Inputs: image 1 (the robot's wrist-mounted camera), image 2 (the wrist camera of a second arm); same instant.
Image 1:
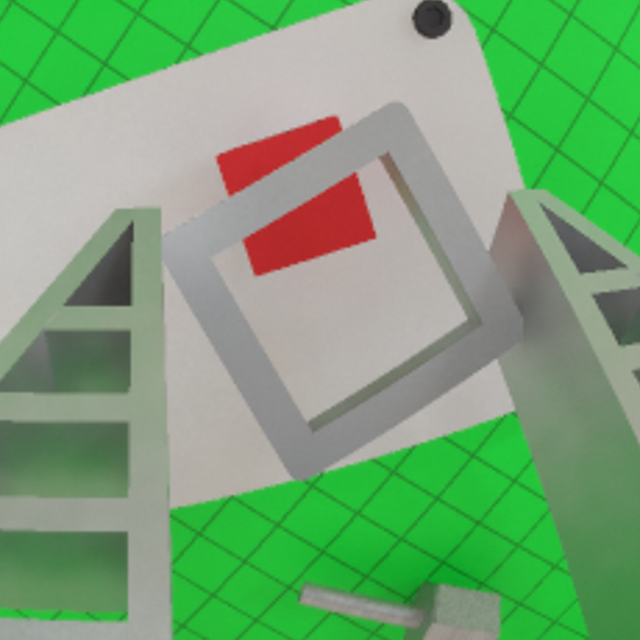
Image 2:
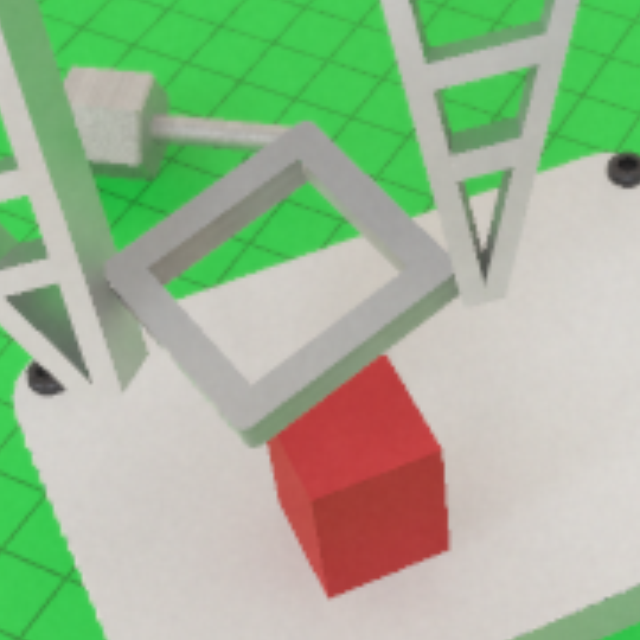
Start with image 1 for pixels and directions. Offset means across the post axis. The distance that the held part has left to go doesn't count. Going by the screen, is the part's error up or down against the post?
The error is down on the screen.
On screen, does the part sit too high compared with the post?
No
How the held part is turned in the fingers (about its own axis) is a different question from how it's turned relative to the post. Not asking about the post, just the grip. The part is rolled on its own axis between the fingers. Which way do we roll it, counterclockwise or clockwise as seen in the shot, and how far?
Clockwise, 28.1°
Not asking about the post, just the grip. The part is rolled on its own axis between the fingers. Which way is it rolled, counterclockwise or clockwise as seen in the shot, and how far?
Counterclockwise, 28.1°
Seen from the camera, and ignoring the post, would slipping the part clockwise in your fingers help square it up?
Yes
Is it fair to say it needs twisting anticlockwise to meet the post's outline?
No
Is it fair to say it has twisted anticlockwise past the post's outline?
Yes
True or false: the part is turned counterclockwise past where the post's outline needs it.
True
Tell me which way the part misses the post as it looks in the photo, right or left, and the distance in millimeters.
Right, 4.8 millimeters
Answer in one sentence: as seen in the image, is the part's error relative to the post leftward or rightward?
Its error is rightward.
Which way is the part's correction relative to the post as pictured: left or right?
Left
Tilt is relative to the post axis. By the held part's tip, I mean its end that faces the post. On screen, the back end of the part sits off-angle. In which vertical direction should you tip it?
Down
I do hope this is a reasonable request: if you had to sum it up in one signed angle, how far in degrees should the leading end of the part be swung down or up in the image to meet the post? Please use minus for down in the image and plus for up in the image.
+7.4°
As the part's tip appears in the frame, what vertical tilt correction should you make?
Tip tilted up
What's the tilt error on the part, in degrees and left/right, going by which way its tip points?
9.7° left
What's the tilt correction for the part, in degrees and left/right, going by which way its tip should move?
9.7° right
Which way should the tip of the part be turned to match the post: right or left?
Right
